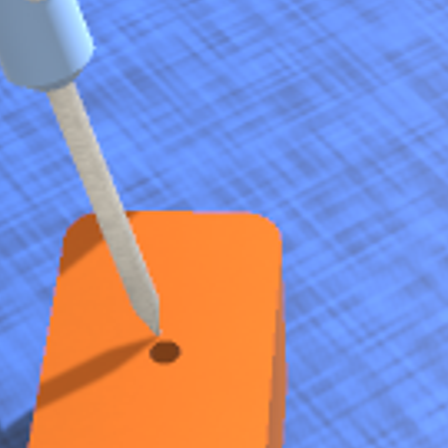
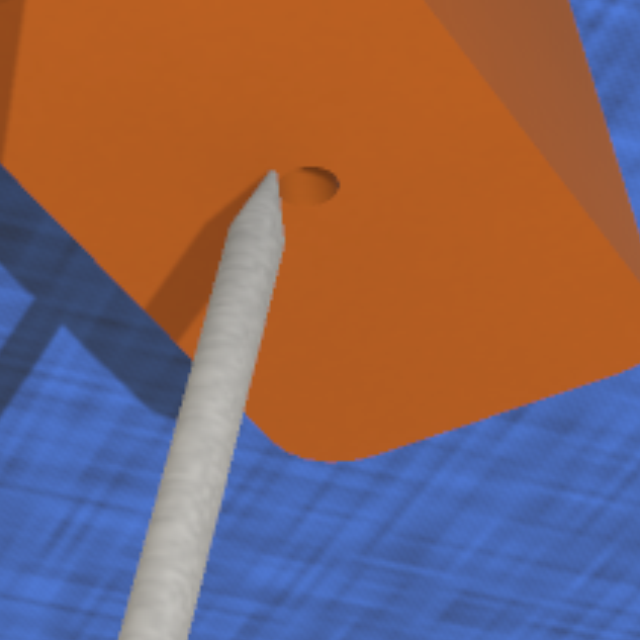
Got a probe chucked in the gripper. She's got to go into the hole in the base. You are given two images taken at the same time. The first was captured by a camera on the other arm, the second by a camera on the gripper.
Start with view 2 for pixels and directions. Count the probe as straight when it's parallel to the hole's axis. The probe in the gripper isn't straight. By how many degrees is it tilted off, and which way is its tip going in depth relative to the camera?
4°, tip away from the camera
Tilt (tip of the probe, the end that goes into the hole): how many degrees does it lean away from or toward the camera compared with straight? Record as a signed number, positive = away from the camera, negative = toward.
4°
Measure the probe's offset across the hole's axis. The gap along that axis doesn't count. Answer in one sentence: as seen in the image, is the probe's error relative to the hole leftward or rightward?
Its error is leftward.
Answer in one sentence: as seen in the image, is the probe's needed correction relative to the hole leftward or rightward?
Its needed correction is rightward.
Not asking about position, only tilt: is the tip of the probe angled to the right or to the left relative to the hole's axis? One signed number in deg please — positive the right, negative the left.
17
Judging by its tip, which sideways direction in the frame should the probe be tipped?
Left
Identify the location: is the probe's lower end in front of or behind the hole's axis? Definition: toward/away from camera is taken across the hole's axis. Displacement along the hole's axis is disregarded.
in front
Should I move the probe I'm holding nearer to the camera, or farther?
I should move it farther.
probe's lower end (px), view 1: [158, 334]
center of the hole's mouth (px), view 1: [165, 352]
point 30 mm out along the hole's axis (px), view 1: [144, 148]
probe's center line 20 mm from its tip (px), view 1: [98, 183]
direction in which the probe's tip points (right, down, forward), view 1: [0.23, 0.81, 0.54]
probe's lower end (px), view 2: [273, 173]
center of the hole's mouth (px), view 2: [307, 186]
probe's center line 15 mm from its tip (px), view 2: [210, 414]
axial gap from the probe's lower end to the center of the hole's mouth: 0.02 cm
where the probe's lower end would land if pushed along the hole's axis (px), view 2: [272, 170]
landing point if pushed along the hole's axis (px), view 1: [158, 336]
